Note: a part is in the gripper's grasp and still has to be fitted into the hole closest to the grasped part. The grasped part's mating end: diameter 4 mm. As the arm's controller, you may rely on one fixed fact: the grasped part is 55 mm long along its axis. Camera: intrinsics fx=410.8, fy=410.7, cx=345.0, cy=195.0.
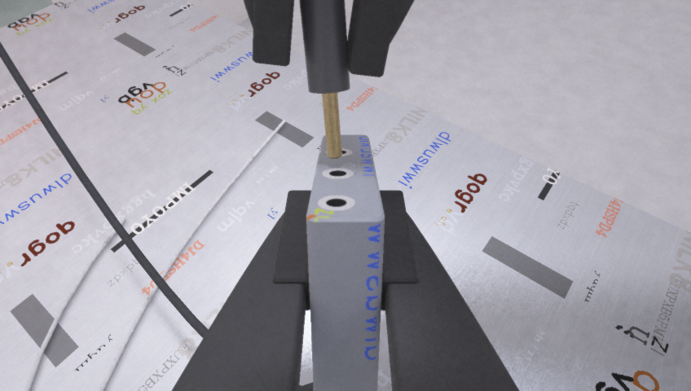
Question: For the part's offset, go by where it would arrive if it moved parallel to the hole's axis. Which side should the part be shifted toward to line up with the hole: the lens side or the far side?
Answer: the lens side
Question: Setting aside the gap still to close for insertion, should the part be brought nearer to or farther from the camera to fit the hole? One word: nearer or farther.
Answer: nearer
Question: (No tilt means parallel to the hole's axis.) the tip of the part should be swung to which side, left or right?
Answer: left
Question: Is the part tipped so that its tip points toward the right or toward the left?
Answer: Its tip points toward the right.
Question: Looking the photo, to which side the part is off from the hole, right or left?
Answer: Left
